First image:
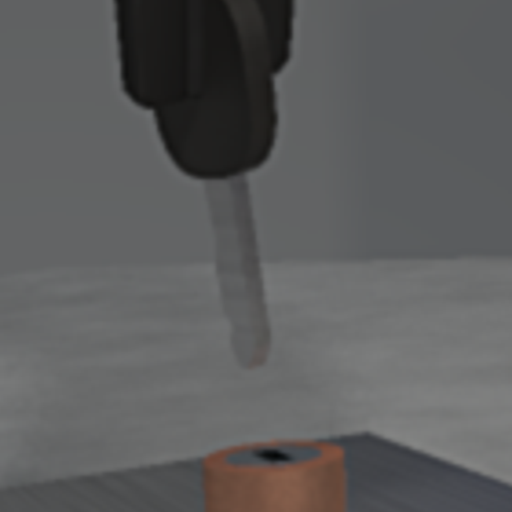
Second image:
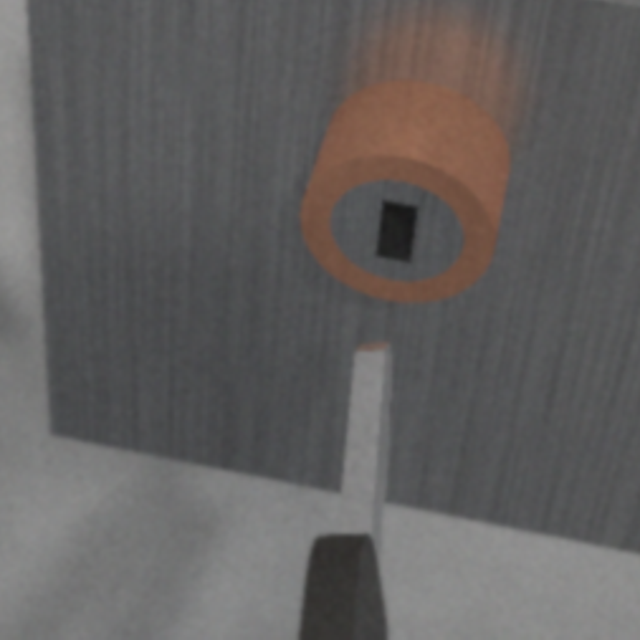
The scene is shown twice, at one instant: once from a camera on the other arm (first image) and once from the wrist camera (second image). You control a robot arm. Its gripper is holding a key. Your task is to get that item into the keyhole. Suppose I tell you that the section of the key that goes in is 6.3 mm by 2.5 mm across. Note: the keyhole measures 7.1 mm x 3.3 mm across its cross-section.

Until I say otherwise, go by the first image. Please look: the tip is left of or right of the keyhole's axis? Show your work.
Tip at [253, 366], keyhole at [272, 456]
Gap along the axis ≈ 10.7 mm
Pushed straight in, it lands at [256, 451]
Its miss has a component of 16.1 px left
Scale that way ≈ 7.9 px/mm
Offset = 16.1 / 7.9 = 2.0 mm
Final answer: Left

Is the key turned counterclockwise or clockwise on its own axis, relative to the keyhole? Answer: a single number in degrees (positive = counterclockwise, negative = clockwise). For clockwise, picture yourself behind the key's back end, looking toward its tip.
11

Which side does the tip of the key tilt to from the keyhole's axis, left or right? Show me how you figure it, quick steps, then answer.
Tip at [253, 366]
30 mm back along its center line: [213, 114]
If it were straight, that would be at [242, 108]
The difference has a component of 28.8 px left
At about 8.5 px/mm, that's 28.8 / 8.5 = 3.4 mm
Its back end leans asin(3.4 / 30) = 7° that way, so its tip points right
Final answer: Right

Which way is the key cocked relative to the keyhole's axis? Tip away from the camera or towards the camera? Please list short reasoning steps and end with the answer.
If it were straight, the key would be seen about 81° from end-on
It's seen about 77° from end-on
Its back end leans 81 - 77 = 4° towards the camera, so its tip points away from the camera
Final answer: Away

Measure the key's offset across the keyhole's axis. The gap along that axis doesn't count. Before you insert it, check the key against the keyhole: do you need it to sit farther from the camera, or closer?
Closer

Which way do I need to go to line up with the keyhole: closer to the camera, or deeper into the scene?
Closer to the camera.
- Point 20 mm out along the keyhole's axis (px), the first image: [266, 292]
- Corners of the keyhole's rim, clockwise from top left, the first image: [250, 453], [274, 449], [296, 459], [271, 462]
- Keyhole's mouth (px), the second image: [396, 231]
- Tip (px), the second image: [376, 350]
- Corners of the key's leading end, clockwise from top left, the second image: [360, 343], [389, 342], [391, 357], [362, 359]
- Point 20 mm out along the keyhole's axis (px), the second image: [351, 400]
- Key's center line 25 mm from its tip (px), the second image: [355, 603]
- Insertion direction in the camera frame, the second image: [0.15, -0.57, 0.81]
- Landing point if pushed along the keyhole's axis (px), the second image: [398, 264]

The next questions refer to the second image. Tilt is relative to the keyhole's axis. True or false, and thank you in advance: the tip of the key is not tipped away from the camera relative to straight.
False
